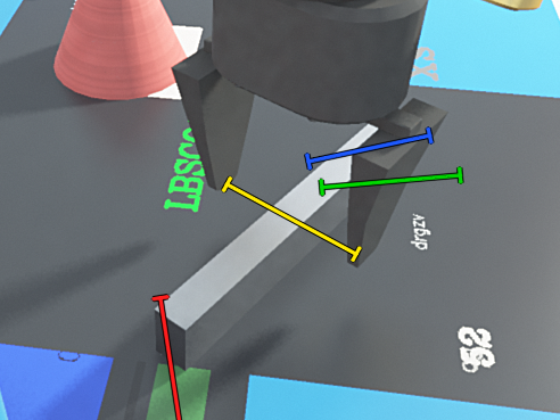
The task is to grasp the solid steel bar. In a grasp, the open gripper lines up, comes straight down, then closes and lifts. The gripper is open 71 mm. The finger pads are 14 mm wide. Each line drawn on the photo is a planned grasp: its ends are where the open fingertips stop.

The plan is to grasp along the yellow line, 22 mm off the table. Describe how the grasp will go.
It's held firmly, and lifts cleanly.
